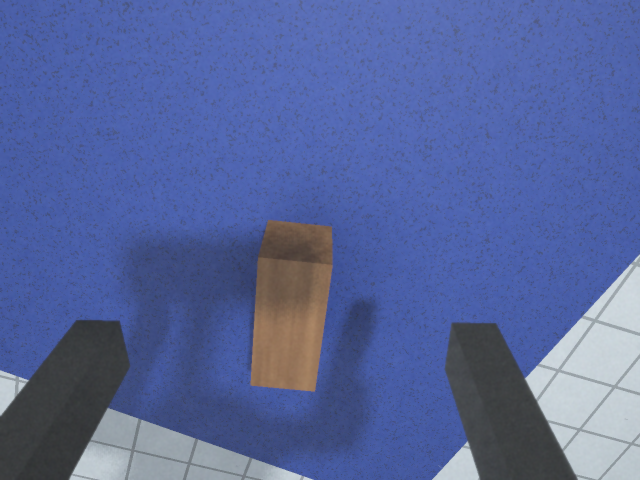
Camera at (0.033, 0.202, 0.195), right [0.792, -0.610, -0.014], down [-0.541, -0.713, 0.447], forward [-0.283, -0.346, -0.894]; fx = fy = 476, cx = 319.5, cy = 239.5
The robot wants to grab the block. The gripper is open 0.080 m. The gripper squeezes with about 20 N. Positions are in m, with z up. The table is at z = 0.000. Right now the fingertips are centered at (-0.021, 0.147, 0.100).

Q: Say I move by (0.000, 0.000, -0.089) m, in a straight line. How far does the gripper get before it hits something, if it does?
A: All the way

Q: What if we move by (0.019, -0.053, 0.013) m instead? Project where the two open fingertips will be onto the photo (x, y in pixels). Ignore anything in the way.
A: (314, 469) and (632, 473)
